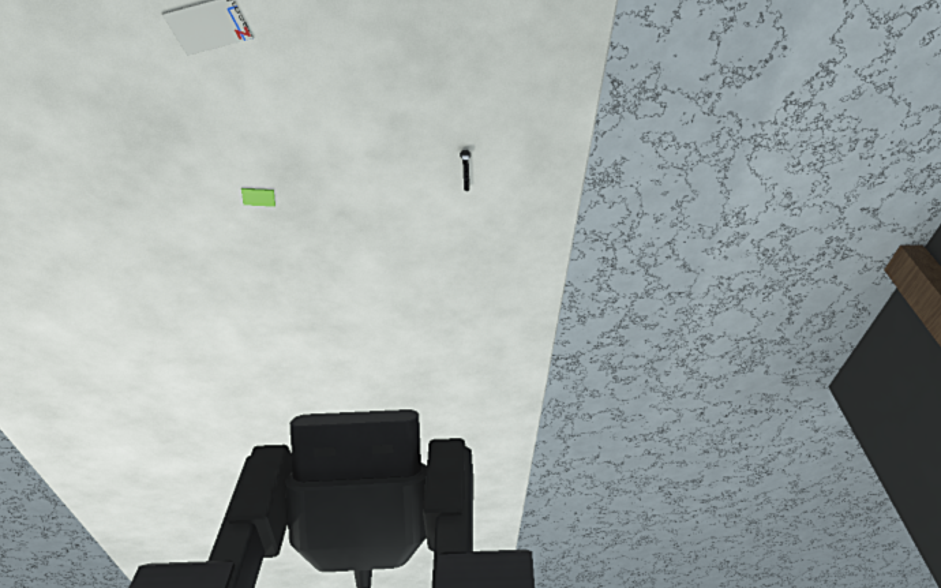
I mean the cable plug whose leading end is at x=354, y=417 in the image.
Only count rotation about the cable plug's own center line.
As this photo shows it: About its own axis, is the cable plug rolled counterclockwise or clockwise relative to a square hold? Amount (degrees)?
2° counterclockwise
